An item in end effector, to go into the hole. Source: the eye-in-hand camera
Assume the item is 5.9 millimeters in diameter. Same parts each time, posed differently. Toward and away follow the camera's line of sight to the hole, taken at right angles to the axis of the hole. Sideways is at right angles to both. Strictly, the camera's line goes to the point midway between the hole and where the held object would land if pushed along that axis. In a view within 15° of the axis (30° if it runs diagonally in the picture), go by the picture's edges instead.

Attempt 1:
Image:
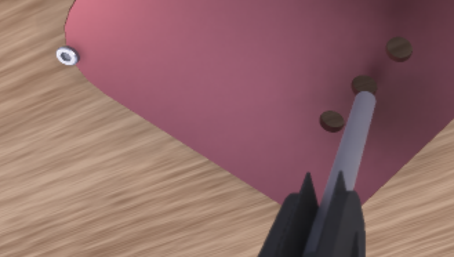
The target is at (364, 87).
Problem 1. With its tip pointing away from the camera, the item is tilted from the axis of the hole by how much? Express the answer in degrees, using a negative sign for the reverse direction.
1
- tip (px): (365, 100)

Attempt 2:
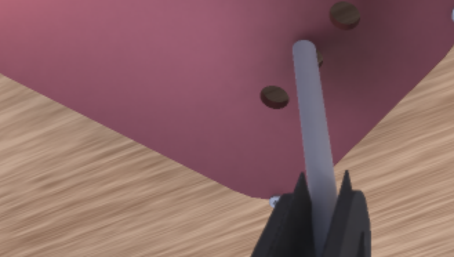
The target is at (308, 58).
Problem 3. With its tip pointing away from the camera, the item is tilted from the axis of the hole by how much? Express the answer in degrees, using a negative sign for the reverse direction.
-8
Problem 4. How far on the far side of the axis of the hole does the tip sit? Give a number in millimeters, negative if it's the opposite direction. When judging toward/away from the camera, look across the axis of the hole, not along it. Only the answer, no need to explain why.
-3.0
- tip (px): (304, 48)

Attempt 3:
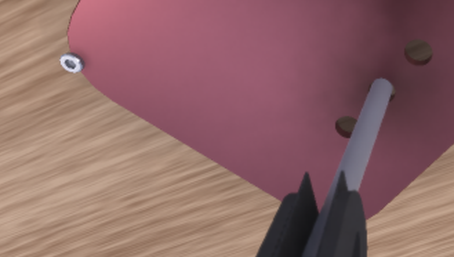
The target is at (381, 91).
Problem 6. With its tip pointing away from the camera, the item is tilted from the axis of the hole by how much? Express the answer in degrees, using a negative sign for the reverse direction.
-2
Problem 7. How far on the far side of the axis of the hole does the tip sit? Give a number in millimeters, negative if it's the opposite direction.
-1.6
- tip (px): (382, 87)

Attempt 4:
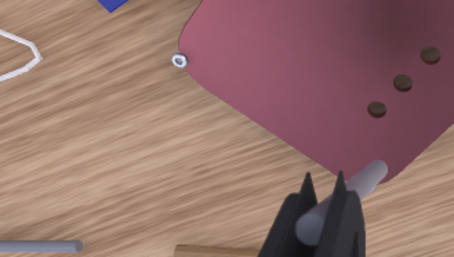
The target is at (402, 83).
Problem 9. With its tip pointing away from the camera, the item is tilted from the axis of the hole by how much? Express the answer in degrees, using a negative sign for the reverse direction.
26
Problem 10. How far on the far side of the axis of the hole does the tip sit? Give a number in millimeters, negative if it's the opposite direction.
-1.2
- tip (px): (378, 169)

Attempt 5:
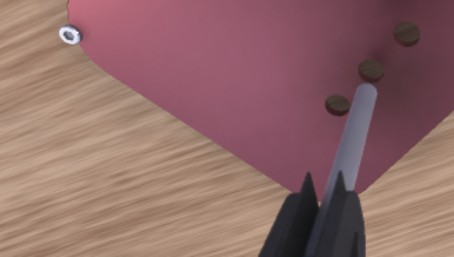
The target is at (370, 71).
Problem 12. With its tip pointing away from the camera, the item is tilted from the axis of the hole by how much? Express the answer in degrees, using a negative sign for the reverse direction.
0
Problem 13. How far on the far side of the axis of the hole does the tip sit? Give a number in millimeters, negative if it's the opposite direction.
1.4
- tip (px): (366, 92)

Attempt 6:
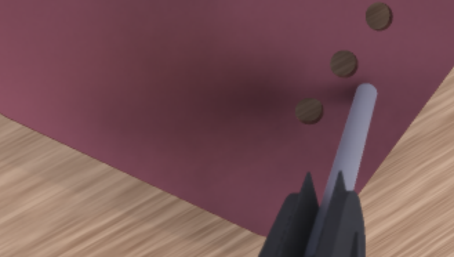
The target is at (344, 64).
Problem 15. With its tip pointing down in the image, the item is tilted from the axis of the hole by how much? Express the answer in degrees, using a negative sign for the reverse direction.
-13
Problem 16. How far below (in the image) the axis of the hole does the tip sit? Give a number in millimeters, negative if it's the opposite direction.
8.3
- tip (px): (366, 92)

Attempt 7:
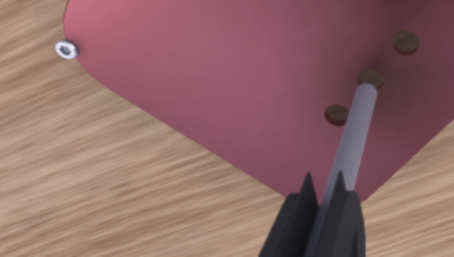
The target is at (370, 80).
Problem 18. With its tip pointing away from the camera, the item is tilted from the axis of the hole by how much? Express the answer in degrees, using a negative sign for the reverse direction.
0
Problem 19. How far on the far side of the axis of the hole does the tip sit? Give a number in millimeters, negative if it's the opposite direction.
0.0
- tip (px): (366, 92)

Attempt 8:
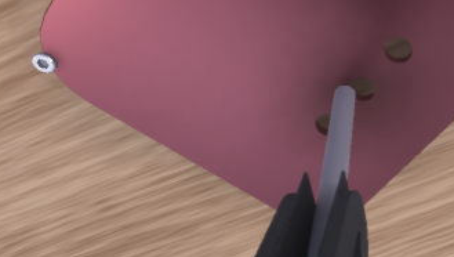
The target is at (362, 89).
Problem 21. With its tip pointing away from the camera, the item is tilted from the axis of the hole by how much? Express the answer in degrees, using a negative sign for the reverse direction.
2
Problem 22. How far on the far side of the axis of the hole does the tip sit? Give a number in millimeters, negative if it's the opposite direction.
1.5
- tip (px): (345, 94)
